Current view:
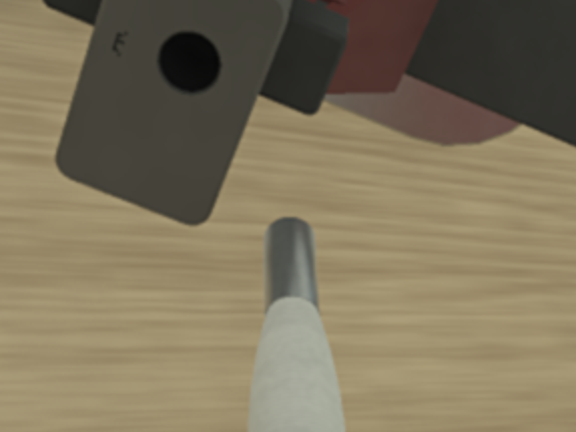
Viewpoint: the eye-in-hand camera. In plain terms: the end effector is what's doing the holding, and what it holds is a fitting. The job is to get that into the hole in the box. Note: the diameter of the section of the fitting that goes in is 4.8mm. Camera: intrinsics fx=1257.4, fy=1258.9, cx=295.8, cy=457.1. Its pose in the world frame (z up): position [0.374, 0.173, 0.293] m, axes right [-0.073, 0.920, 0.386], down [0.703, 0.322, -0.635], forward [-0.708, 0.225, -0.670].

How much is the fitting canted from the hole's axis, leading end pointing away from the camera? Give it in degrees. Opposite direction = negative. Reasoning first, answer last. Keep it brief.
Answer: If it were straight, the fitting would be seen about 27° from end-on
It's seen about 34° from end-on
Its tail end leans 34 - 27 = 7° farther from the camera, so its leading end points closer to the camera
Answer: -7
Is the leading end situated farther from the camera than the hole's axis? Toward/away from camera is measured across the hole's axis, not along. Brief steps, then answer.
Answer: Leading end at (289, 237), hole at (189, 63)
Gap along the axis ≈ 6.0 mm
Pushed straight in, it lands at (293, 209)
Its miss has a component of 111.9 px farther from the camera
Scale that way ≈ 10.13 px/mm
Offset = 111.9 / 10.13 = 11.0 mm
Answer: Yes
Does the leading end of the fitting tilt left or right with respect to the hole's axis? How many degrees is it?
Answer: 7° left
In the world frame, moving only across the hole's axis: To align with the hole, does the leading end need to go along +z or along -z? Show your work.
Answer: Move right ≈ -12.8 mm, along [0.03, 0.99, 0.15]
Move farther from the camera ≈ -11.0 mm, along [0.14, 0.14, -0.98]
z: -12.8 × 0.15 + -11.0 × -0.98 = 8.9 mm
Answer: +z
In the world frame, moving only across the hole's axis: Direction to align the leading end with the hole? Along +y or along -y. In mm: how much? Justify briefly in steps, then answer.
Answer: Move right ≈ -12.8 mm, along [0.03, 0.99, 0.15]
Move farther from the camera ≈ -11.0 mm, along [0.14, 0.14, -0.98]
y: -12.8 × 0.99 + -11.0 × 0.14 = -14.2 mm
Answer: 14.2 mm -y
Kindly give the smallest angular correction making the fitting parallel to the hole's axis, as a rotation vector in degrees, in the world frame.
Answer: [1, -5, -8]
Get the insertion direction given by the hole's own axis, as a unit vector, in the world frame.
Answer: [-0.99, 0.05, -0.14]
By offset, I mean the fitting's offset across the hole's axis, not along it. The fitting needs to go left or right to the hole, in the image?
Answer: Left
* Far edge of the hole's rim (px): (182, 91)
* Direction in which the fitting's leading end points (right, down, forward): [-0.02, -0.70, 0.72]
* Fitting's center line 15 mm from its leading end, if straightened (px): (276, 318)
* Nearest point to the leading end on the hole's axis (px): (179, 86)
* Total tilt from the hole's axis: 9°
